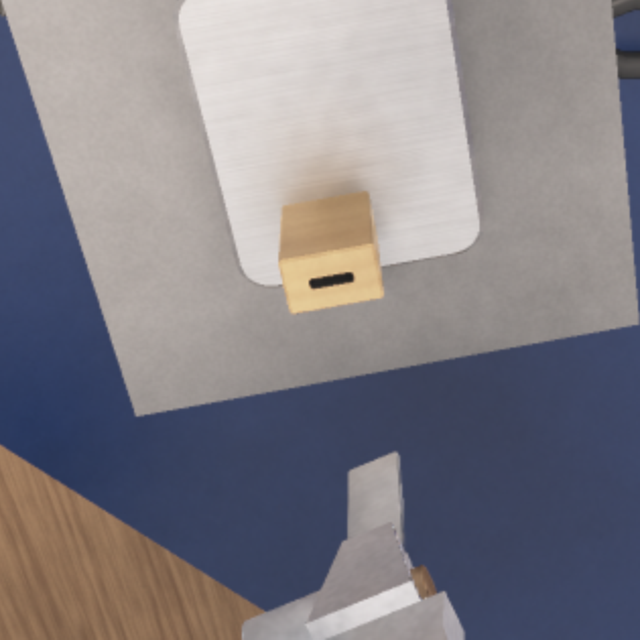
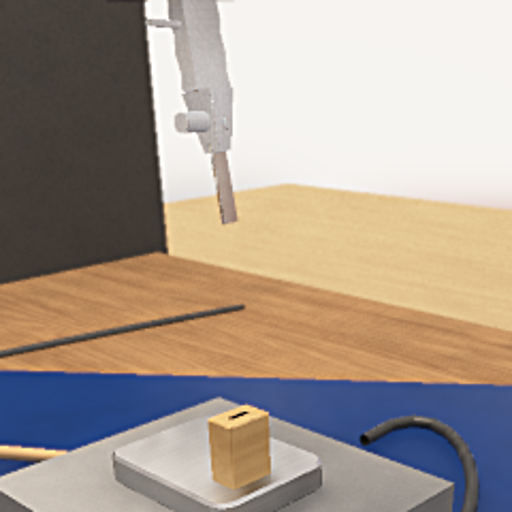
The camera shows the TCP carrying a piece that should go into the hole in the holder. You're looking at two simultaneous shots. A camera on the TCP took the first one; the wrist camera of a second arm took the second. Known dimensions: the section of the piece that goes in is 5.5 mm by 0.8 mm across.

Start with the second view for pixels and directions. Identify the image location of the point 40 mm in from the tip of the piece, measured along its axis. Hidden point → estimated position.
[196, 27]
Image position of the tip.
[230, 223]
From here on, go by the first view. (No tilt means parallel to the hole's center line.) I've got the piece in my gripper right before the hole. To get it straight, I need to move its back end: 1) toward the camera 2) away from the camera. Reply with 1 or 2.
2
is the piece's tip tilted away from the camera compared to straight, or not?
yes
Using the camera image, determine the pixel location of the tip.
[374, 464]
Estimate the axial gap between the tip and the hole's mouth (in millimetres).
45.8 mm
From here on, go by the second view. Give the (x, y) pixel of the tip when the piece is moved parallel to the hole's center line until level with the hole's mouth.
[240, 406]
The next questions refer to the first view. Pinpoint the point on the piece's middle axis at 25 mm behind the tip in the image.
[377, 619]
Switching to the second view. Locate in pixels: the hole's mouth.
[238, 415]
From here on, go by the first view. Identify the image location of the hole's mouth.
[331, 280]
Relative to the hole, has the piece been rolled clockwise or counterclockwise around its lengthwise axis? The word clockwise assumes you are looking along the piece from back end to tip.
Counterclockwise
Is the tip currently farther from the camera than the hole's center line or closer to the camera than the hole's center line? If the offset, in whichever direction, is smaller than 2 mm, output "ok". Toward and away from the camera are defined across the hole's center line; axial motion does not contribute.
Closer
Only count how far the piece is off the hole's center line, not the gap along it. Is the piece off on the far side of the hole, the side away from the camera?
No
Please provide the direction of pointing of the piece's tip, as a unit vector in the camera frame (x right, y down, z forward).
[-0.06, -0.24, 0.97]
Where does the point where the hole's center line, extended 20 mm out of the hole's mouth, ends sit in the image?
[334, 361]
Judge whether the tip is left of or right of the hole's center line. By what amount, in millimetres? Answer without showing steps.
Right, 3.9 mm
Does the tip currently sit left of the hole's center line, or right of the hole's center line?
Right
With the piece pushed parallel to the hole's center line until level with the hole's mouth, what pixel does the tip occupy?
[358, 249]
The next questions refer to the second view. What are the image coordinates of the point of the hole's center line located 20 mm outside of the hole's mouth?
[234, 338]
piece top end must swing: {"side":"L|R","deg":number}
{"side":"R","deg":7}
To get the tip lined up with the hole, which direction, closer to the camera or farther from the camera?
Closer
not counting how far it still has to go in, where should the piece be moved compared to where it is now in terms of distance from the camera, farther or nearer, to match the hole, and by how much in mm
nearer, 6.1 mm
